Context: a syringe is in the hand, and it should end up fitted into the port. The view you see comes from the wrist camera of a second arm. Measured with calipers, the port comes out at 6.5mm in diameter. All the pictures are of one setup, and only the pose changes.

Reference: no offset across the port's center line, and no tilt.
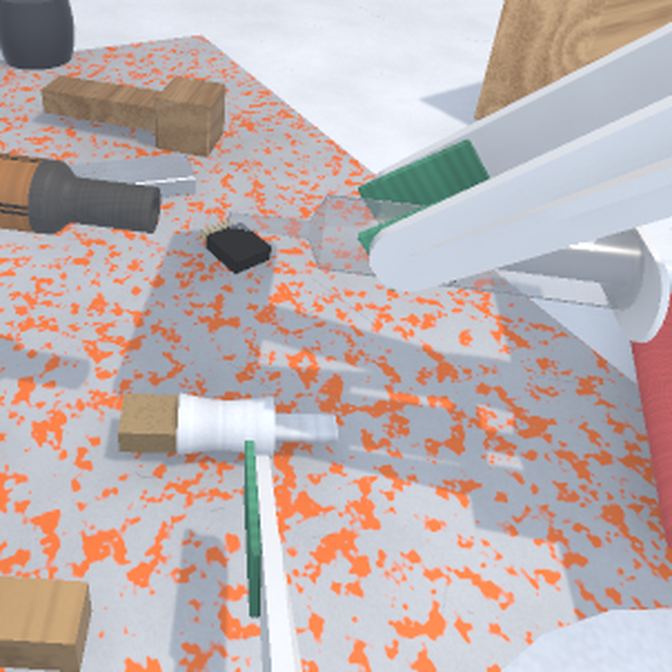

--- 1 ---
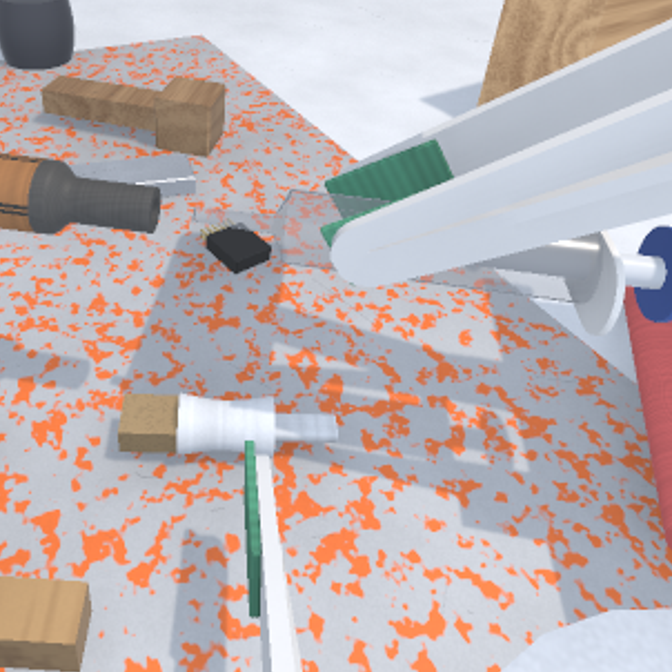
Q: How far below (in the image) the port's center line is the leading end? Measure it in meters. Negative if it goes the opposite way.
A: -0.0002
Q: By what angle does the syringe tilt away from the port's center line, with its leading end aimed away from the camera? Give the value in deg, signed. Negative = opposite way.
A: 0
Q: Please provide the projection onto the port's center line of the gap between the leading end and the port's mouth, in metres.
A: 0.0096 m

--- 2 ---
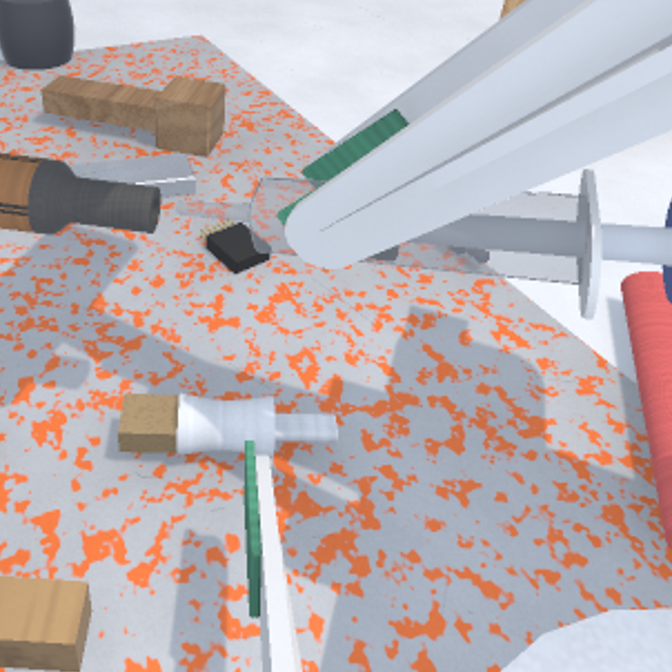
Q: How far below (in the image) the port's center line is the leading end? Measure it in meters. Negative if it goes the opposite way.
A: -0.0013
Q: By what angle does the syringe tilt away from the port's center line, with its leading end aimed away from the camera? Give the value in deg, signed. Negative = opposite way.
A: 16
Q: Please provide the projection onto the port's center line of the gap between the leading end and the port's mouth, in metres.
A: 0.0049 m

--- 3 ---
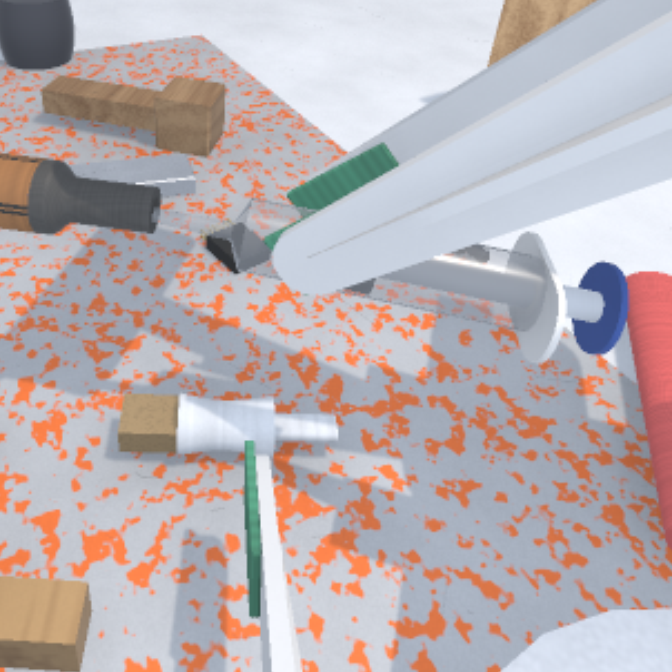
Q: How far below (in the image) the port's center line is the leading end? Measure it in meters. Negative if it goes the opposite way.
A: 0.0011
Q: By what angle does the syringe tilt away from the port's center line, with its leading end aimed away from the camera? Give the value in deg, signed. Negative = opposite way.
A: -4
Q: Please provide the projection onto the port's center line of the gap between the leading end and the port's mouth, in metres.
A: 0.0003 m

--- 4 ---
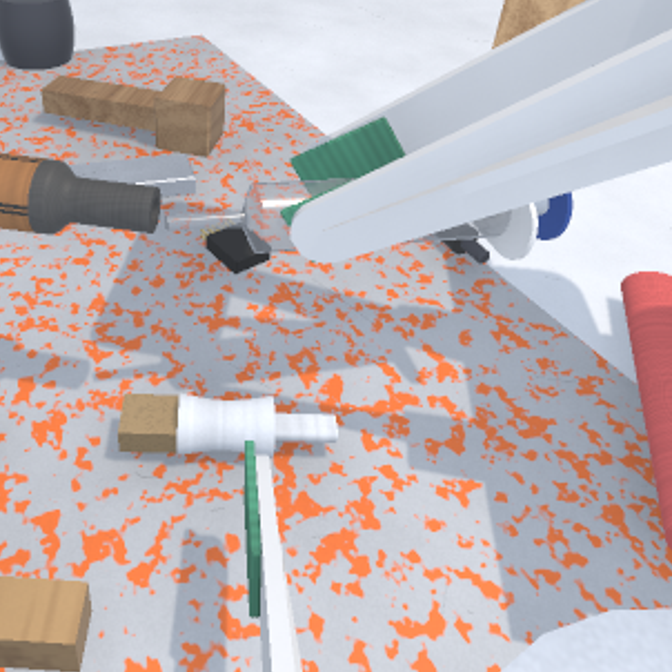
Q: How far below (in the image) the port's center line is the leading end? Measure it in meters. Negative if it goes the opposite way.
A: 0.0028
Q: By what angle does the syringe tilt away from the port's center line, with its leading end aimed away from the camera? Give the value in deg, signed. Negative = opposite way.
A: -19
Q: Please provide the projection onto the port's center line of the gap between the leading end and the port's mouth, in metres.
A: 0.0028 m
